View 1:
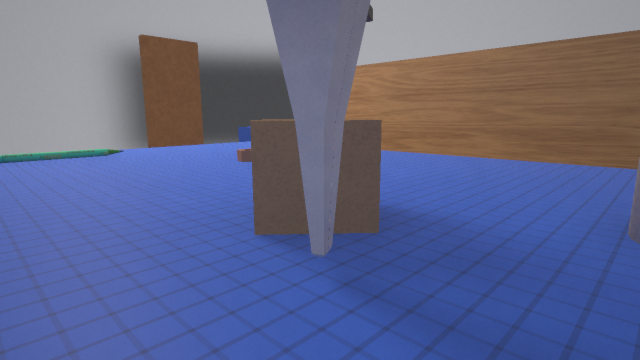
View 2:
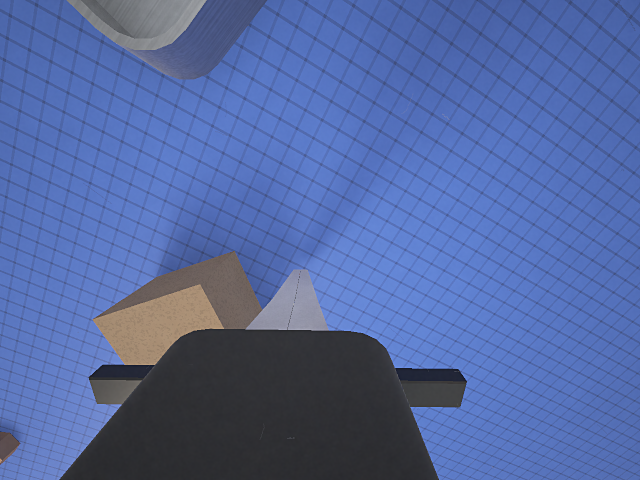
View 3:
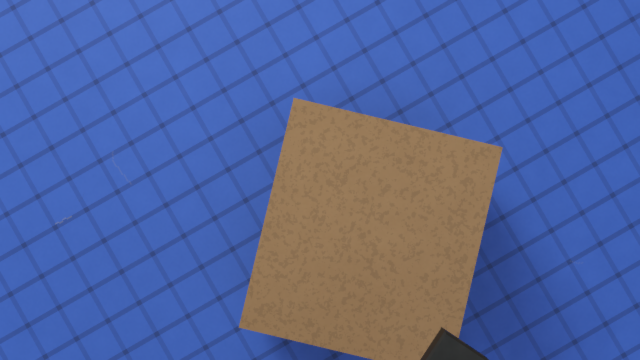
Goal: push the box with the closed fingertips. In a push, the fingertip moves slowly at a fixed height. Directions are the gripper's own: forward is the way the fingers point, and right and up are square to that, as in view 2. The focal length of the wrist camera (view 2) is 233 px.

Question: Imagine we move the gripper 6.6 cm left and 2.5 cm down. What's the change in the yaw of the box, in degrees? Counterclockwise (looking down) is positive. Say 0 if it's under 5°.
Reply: 0
